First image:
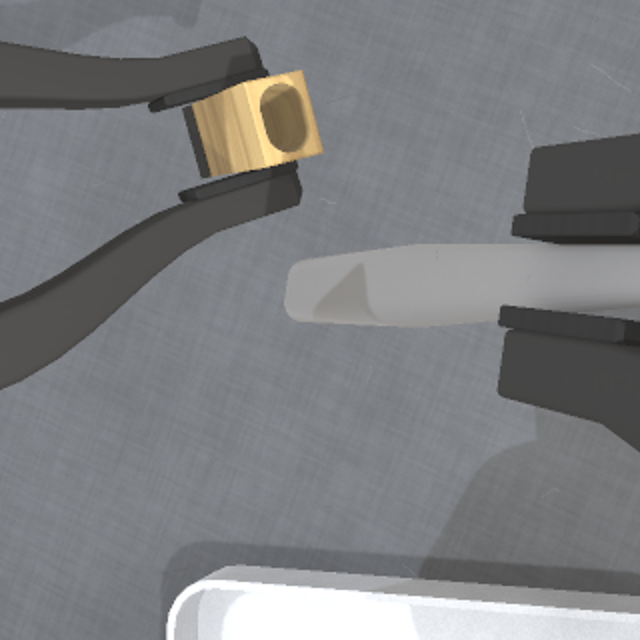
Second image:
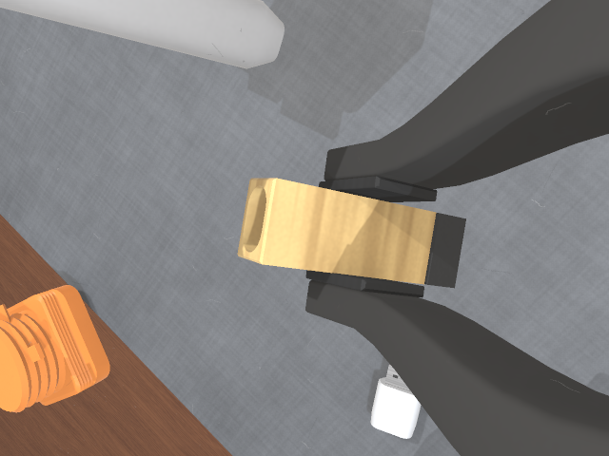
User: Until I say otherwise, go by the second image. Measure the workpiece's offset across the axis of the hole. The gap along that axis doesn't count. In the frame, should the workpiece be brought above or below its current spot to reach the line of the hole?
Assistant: Below

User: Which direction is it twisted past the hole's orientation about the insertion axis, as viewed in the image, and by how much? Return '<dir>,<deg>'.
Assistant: clockwise,26

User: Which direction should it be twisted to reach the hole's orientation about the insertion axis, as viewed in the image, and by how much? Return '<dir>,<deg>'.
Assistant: counterclockwise,26

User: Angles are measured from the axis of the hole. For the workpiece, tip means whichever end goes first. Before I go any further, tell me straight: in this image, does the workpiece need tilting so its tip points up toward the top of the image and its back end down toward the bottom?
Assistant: No

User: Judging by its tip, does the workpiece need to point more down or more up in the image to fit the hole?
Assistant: down

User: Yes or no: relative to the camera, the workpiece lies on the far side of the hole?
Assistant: No

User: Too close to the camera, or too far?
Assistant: Too close.

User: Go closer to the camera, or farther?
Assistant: Farther.

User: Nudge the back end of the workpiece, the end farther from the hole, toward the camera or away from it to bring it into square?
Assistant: Away from it

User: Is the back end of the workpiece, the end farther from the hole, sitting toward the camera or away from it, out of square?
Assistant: Toward the camera

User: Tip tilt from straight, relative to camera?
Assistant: 3° away from the camera.
